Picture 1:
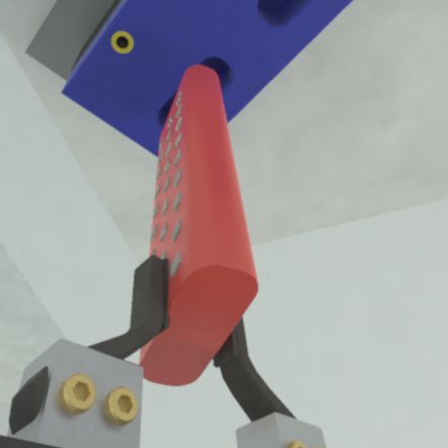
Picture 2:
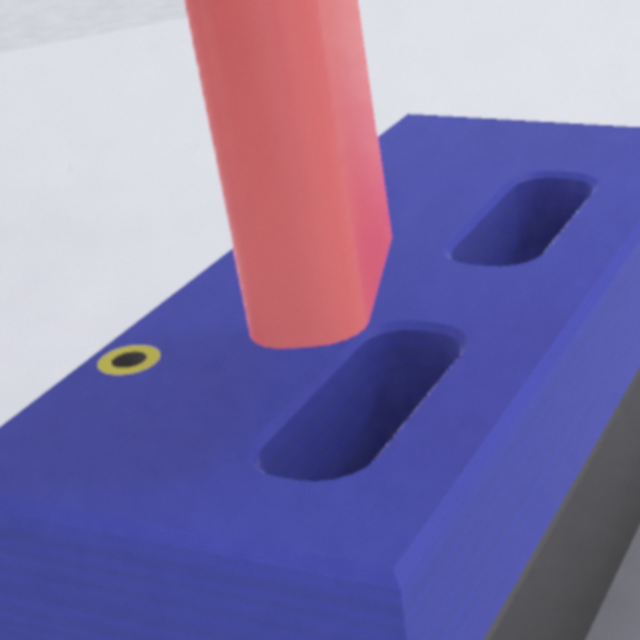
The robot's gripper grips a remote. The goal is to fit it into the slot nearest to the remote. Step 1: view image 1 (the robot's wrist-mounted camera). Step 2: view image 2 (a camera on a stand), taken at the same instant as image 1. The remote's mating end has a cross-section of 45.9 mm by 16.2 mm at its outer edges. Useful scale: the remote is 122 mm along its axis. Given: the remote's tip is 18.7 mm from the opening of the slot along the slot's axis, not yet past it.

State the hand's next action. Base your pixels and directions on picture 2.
Swing the remote's back end 3° to the near side, pivoting on its tip. Turn it 20° clockwise, as seen from its back end. Shift the remote 3.5 mm right and 1.4 mm to the near side. Then slide it straight in.
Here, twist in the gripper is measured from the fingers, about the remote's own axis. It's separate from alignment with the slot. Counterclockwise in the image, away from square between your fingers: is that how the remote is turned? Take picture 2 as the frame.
Yes
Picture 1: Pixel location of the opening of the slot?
[193, 98]
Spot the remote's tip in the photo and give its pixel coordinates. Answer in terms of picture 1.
[188, 112]
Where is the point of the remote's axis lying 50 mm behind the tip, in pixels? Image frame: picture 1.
[189, 168]
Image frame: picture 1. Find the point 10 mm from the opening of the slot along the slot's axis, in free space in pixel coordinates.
[194, 107]
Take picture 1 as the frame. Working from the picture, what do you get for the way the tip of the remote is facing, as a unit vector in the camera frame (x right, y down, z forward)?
[-0.02, -0.58, 0.81]
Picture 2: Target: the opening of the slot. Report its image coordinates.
[365, 392]
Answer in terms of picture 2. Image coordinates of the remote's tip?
[326, 281]
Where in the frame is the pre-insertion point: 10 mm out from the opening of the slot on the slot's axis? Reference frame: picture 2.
[357, 335]
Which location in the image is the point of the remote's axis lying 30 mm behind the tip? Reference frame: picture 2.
[292, 79]
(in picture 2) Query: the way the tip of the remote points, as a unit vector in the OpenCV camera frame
[0.10, 0.88, 0.46]
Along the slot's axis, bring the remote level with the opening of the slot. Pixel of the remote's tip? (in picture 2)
[342, 391]
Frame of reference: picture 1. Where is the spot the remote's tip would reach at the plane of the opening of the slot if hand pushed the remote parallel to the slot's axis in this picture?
[187, 94]
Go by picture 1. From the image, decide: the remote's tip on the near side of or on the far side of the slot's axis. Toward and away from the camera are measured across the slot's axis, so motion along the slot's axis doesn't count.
Near side
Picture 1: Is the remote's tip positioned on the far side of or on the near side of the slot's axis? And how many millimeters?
Near side, 2.2 mm
